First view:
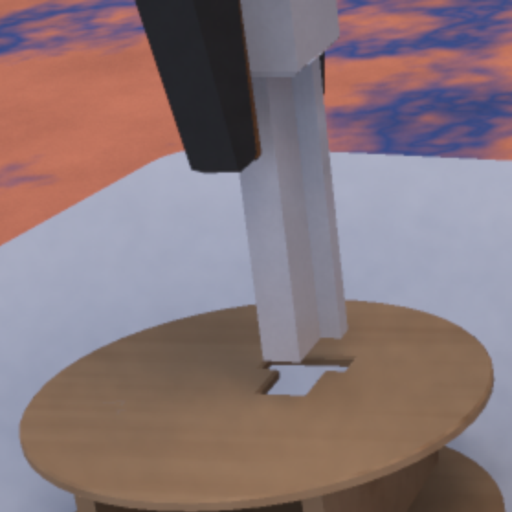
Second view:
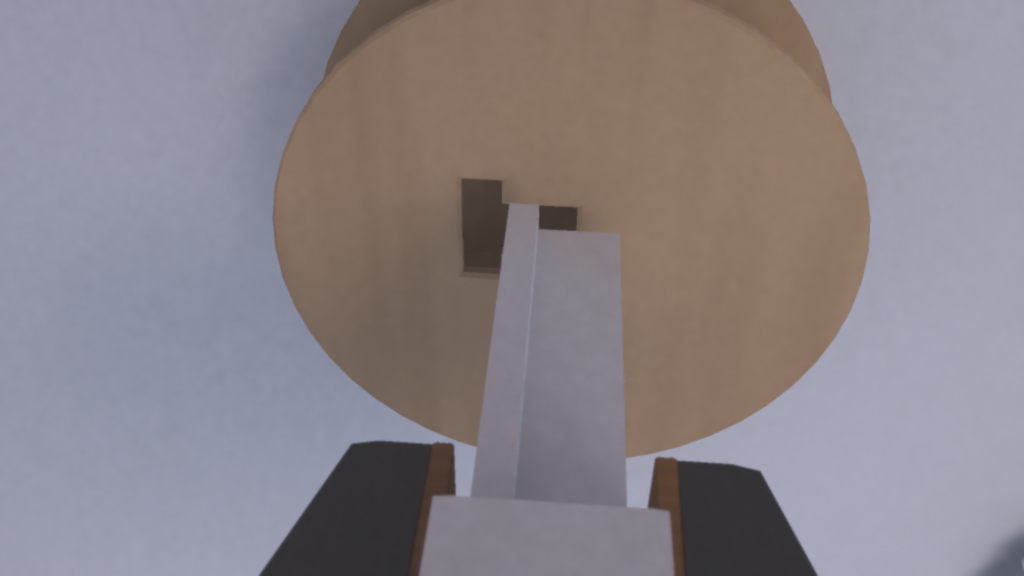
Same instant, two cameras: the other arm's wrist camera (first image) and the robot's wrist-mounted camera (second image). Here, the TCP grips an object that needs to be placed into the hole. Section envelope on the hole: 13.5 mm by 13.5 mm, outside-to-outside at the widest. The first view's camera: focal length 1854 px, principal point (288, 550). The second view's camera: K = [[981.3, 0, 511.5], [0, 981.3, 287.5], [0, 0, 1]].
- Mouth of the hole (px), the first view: (296, 374)
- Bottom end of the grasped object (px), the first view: (296, 344)
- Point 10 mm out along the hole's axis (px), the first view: (287, 311)
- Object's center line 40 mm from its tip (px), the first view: (263, 69)
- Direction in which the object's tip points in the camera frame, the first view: [0.11, 0.87, 0.49]
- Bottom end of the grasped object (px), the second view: (563, 251)
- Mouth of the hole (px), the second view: (518, 232)
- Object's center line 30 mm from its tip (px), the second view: (552, 457)
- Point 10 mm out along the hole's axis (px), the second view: (511, 285)
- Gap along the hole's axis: 7.2 mm
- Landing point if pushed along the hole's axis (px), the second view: (565, 214)
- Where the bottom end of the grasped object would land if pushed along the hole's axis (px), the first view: (302, 389)
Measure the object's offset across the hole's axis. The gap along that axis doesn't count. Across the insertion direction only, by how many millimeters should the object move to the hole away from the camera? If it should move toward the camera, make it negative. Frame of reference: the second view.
+3.1 mm
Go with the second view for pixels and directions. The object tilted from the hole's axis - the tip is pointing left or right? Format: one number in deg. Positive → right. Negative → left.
-0.3
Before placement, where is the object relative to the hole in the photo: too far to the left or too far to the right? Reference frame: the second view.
It's too far to the right.
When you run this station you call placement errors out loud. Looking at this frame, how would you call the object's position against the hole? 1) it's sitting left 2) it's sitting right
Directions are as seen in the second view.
2
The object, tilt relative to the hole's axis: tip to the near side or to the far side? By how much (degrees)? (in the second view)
Far side, 1.2°
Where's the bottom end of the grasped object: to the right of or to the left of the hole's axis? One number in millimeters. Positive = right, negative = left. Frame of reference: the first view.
0.5
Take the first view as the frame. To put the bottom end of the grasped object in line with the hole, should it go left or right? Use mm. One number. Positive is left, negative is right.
0.5
